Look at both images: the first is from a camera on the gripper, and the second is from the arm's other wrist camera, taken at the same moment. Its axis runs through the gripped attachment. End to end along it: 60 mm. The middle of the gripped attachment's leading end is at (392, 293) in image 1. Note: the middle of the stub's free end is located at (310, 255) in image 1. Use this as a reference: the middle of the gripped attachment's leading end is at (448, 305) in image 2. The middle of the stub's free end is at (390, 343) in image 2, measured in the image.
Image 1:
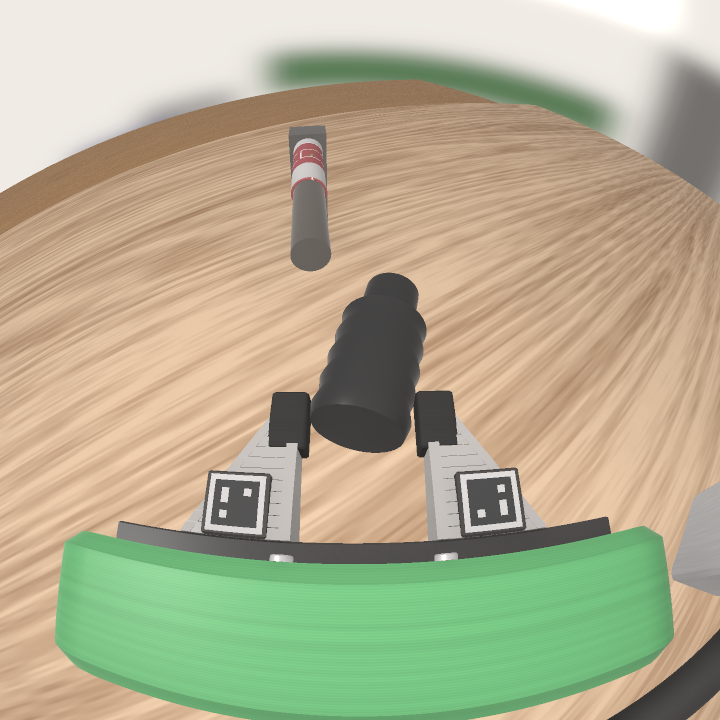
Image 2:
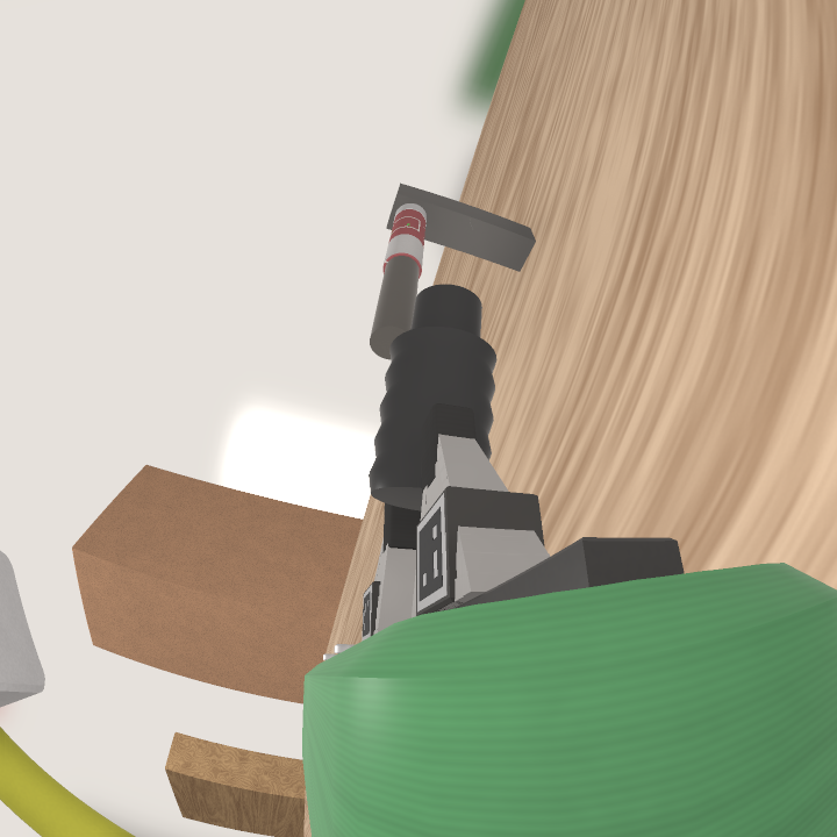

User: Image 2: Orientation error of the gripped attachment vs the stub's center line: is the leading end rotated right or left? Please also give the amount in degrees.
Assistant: 3.1° right
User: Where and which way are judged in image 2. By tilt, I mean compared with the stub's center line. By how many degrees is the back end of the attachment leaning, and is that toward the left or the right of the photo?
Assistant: 3.1°, toward the left.
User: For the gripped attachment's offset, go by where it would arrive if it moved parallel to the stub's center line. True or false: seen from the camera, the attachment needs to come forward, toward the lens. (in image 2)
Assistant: False
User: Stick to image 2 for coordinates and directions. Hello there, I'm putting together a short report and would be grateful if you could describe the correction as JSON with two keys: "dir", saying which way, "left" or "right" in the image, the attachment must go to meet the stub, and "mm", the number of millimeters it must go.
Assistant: {"dir": "left", "mm": 17.9}
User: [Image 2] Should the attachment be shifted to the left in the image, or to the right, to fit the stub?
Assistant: It should be shifted to the left.
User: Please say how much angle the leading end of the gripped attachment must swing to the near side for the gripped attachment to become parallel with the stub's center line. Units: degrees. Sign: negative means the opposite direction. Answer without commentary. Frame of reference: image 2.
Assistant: -19.6
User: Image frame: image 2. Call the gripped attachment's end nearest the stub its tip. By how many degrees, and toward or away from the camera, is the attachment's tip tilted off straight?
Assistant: 19.6 degrees, toward the camera.
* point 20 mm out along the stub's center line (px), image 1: (312, 288)
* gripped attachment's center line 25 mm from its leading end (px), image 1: (380, 341)
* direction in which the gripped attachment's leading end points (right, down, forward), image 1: [0.22, -0.77, 0.60]
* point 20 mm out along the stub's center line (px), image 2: (385, 381)
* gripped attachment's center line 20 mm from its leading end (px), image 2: (442, 361)
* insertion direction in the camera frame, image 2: [0.05, -0.74, 0.67]
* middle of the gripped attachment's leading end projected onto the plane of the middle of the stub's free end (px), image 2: (448, 284)
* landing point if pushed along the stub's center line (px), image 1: (387, 273)
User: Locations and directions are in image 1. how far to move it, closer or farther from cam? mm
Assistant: closer, 15.4 mm
